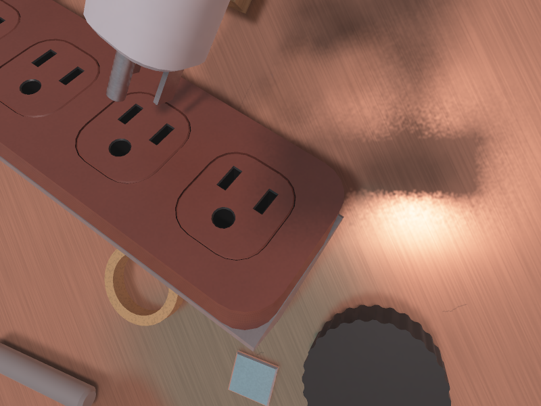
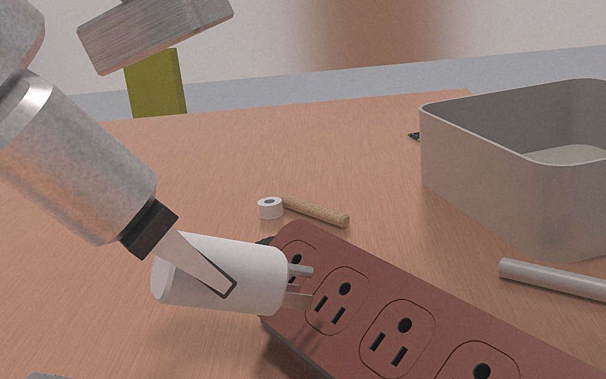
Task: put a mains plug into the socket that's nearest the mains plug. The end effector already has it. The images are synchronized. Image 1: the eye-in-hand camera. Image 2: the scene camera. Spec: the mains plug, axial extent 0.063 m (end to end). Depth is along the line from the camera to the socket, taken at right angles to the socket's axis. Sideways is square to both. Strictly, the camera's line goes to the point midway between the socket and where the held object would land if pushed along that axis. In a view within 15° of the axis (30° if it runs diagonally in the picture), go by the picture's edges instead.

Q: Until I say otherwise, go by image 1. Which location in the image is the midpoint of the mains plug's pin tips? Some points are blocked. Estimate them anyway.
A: (132, 91)

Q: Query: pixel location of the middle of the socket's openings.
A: (134, 134)

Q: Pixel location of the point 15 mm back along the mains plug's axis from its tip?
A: (146, 42)

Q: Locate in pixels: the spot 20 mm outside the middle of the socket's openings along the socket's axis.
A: (115, 86)

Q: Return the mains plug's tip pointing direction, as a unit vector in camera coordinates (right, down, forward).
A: [-0.45, 0.64, 0.63]

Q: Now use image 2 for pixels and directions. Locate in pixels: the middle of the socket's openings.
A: (336, 299)

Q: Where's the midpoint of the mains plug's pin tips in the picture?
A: (308, 286)

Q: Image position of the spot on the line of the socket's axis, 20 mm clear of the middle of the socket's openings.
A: (309, 276)

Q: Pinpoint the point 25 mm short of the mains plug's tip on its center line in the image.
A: (253, 278)

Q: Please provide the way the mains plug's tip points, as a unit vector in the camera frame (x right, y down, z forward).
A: [0.87, 0.19, 0.45]

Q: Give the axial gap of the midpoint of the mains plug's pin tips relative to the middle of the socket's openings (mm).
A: 16.4

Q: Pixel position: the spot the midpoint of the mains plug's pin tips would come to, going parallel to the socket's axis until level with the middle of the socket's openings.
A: (330, 304)

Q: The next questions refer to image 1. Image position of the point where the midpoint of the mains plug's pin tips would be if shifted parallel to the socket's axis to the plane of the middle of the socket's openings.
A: (145, 130)

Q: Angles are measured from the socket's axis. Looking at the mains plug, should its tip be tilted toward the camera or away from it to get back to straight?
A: away

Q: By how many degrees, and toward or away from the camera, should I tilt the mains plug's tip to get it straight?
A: 6 degrees, away from the camera.

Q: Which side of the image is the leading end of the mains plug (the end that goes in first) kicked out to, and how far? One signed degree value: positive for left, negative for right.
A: 28°

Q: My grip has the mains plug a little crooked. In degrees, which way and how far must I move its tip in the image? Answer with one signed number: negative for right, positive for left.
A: -28°

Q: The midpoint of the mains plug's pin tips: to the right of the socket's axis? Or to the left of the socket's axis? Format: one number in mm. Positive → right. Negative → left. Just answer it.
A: 3.5

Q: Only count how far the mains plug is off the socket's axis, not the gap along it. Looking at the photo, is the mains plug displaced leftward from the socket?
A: No
